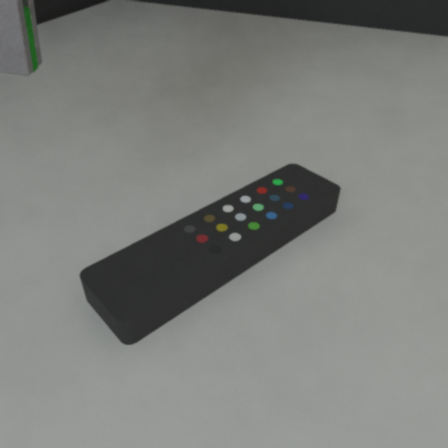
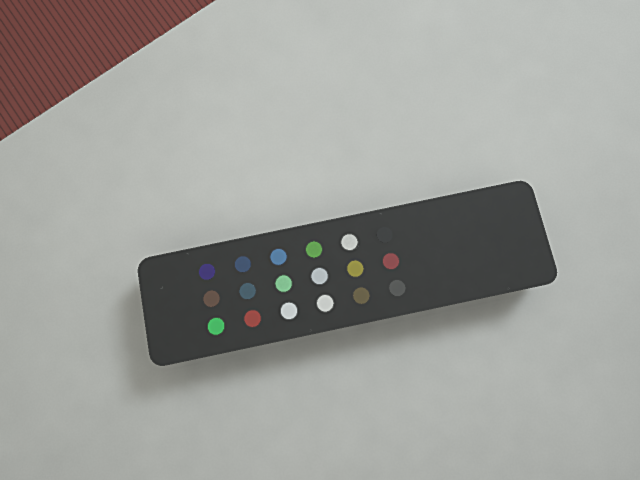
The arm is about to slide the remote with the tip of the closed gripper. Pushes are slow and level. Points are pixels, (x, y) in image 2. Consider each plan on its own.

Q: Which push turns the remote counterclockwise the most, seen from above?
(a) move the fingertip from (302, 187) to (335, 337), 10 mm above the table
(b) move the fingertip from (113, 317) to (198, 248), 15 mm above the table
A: (a)

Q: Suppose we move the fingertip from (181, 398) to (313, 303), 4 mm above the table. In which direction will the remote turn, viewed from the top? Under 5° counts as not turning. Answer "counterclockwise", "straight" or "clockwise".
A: clockwise

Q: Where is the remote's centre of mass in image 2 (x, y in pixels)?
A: (345, 272)

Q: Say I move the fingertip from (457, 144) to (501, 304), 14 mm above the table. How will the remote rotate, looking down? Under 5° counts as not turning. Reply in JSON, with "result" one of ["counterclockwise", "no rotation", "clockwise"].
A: {"result": "clockwise"}

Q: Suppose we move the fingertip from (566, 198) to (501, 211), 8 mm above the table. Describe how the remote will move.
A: It slides along with almost no turn.

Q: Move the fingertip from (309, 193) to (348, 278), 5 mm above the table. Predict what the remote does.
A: It slides along with almost no turn.

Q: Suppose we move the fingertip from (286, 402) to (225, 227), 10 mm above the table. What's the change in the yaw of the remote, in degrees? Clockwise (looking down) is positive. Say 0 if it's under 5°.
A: 35

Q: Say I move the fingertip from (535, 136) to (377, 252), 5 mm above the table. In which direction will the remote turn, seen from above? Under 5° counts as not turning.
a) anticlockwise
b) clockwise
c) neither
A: b

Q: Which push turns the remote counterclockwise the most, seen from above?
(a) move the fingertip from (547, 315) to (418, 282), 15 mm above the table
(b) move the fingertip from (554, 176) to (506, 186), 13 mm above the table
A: (a)

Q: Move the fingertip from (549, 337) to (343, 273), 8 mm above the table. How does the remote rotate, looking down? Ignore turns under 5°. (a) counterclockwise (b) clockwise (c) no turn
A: a

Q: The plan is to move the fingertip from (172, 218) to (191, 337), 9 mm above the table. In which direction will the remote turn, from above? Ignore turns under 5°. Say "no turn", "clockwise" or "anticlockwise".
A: anticlockwise

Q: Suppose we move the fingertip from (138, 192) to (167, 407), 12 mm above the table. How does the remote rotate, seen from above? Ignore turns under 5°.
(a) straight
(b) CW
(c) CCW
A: c

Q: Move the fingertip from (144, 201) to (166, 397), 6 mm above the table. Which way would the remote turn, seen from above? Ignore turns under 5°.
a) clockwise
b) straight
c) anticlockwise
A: c
